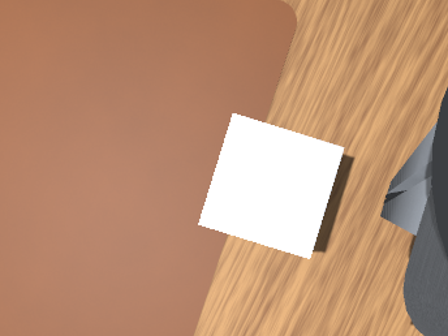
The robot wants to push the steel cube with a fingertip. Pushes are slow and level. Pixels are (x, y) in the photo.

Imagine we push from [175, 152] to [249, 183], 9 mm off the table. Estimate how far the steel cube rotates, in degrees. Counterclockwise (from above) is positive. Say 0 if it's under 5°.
0
